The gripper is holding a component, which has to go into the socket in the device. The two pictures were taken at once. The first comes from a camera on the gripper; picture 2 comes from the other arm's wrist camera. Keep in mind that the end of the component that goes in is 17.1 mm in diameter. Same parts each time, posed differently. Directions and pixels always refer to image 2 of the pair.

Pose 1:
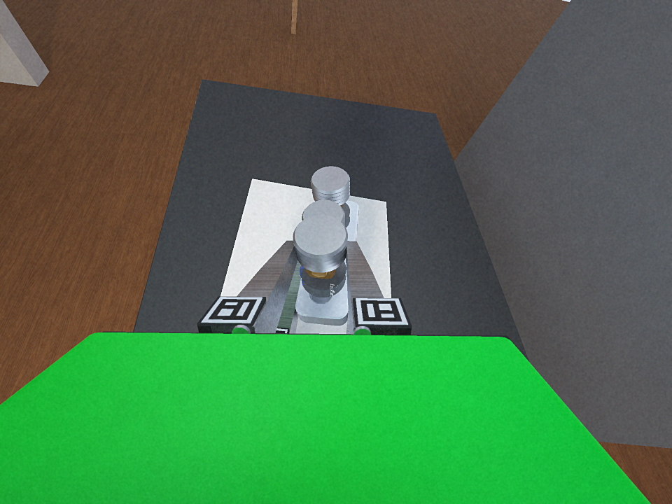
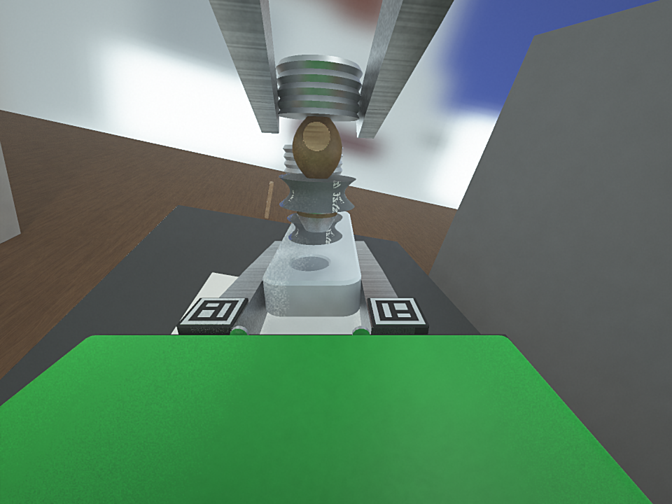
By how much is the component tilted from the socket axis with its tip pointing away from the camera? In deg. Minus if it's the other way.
-1

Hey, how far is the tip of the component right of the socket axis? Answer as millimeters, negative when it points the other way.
3.5

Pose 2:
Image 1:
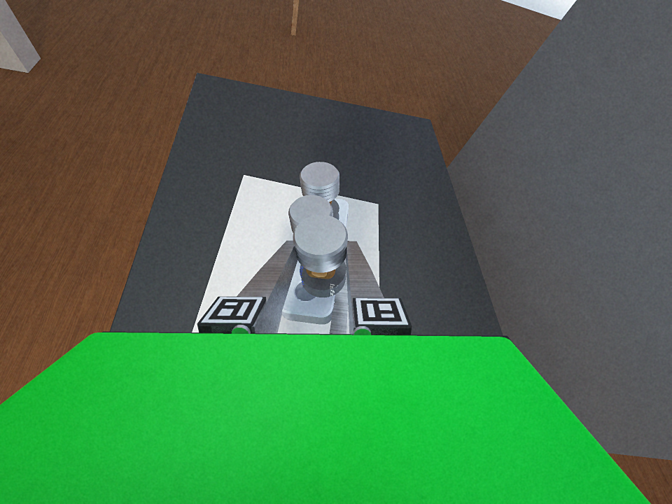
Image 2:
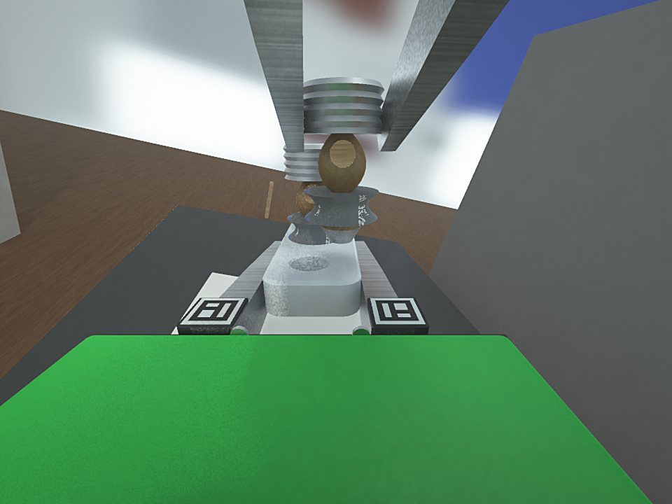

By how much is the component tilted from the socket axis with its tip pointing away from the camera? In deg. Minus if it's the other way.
0

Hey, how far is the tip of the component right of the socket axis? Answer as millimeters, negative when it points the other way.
14.1

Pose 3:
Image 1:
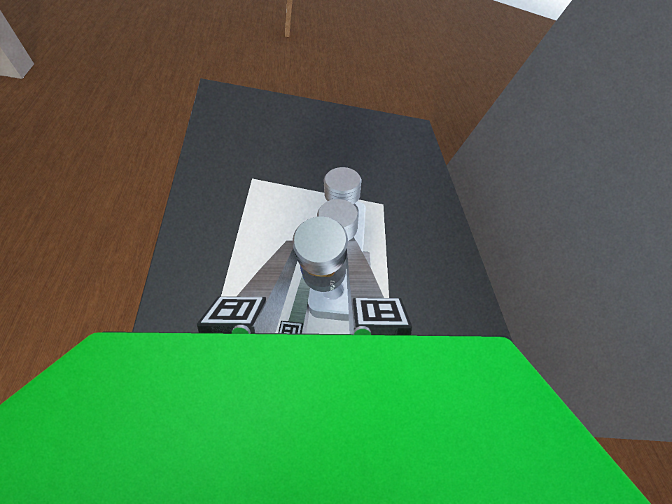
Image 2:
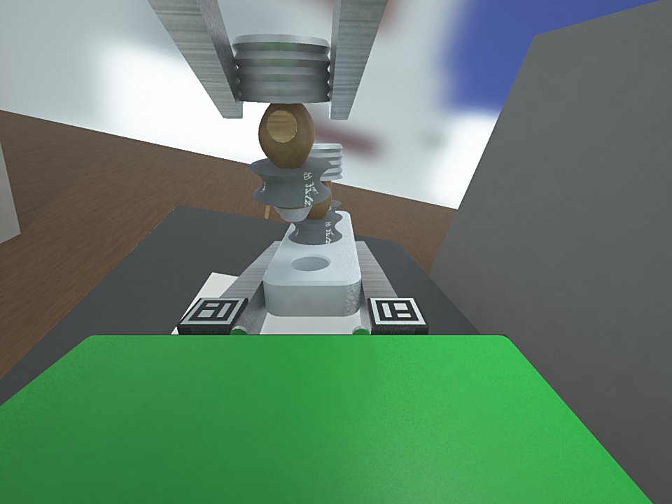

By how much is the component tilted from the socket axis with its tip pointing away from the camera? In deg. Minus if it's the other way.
10

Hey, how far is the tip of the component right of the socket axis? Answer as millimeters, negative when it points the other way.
-5.9
